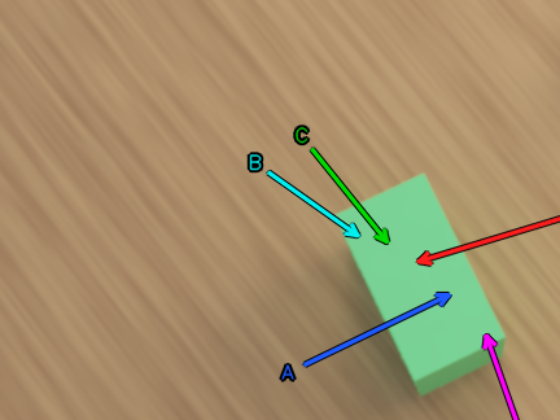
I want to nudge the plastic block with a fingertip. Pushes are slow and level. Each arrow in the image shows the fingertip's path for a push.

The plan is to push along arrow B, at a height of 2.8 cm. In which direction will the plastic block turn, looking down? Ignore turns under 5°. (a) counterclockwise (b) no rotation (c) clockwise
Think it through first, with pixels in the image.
The push goes from (269, 172) to (357, 235).
In the image, it goes mostly right.
The center of mass is at (422, 288). Projected to the push's height, it's at (421, 283).
The push's line passes through the center of mass.
Pushing right, through the center of mass, slides it with almost no turn.
Answer: b
